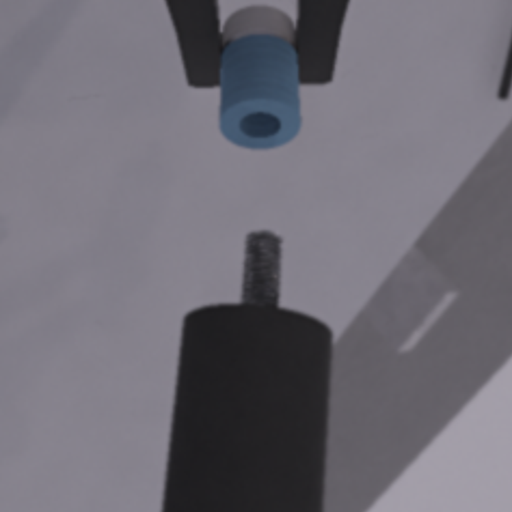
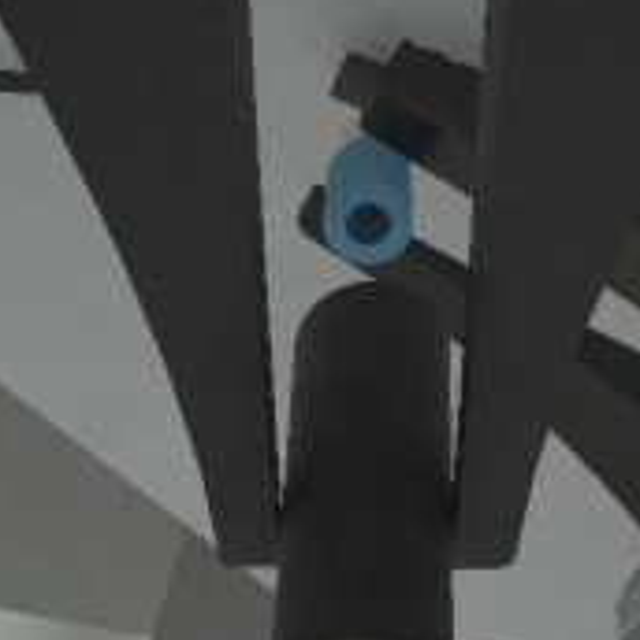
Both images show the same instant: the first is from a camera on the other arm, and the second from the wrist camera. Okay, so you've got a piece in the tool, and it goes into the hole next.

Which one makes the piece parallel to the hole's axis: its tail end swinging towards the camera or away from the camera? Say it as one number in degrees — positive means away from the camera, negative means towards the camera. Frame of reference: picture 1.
-5

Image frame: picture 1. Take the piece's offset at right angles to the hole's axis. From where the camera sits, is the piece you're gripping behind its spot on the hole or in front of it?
In front

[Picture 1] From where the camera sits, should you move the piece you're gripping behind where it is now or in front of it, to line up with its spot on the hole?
Behind

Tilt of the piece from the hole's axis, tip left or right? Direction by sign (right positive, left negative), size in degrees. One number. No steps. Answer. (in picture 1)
+5

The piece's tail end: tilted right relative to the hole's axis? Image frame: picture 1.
no

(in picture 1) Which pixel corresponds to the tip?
(265, 237)

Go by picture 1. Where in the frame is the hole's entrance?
(260, 125)

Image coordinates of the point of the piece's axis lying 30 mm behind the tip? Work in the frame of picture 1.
(247, 452)

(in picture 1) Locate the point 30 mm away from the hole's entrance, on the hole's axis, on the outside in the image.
(262, 287)

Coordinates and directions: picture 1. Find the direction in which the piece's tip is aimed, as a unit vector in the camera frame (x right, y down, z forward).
[0.11, -0.83, 0.55]

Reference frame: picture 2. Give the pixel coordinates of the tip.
(373, 308)

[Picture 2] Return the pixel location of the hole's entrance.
(368, 224)

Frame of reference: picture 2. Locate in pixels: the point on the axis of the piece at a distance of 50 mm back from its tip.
(366, 500)

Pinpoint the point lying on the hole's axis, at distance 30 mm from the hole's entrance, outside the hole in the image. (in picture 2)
(368, 331)

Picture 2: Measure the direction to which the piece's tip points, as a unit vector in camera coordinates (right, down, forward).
[0.10, -0.61, 0.79]

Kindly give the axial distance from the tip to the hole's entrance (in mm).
22.4 mm

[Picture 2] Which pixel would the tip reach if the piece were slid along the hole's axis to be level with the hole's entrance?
(372, 230)

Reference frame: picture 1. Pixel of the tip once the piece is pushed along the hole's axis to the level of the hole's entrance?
(262, 121)

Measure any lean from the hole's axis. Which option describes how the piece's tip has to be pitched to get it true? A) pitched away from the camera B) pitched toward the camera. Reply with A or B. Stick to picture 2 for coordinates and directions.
B

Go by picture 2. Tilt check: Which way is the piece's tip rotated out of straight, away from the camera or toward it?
The tip is rotated 7° away from the camera.
